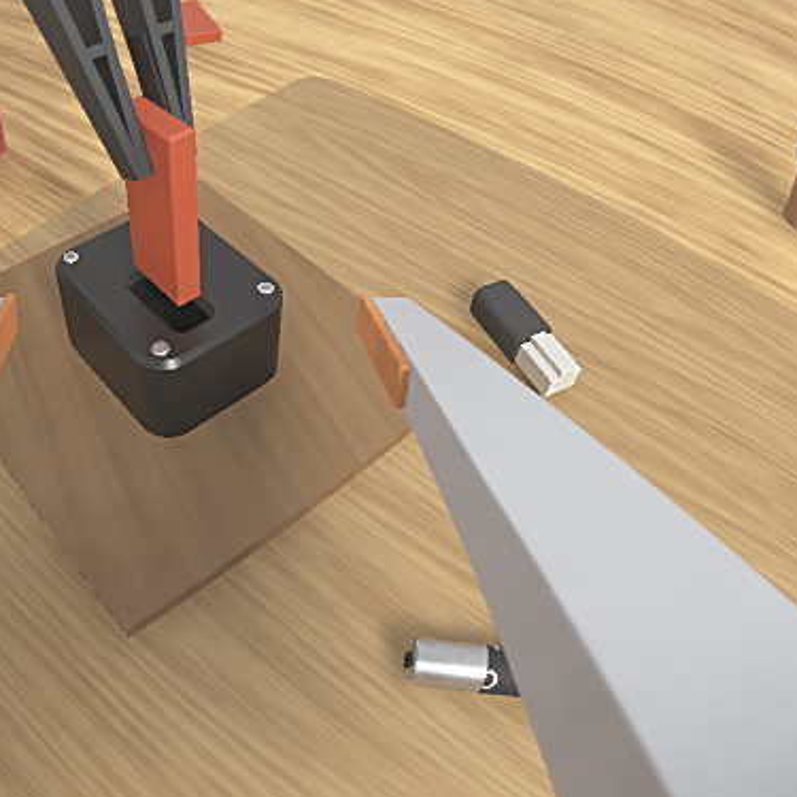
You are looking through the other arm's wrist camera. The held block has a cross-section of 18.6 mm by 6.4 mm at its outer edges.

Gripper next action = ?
Move the held block 1.2 mm toward the viewer. Then slide it straight in.
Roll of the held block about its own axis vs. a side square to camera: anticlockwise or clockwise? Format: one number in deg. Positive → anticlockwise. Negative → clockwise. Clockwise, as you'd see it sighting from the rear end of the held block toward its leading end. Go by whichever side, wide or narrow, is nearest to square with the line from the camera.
33
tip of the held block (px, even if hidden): (166, 280)
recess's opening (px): (168, 296)
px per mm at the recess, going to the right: 4.2
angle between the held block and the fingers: 25°
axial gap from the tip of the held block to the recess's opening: 3.9 mm
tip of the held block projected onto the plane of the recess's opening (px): (167, 292)
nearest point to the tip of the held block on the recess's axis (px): (167, 284)
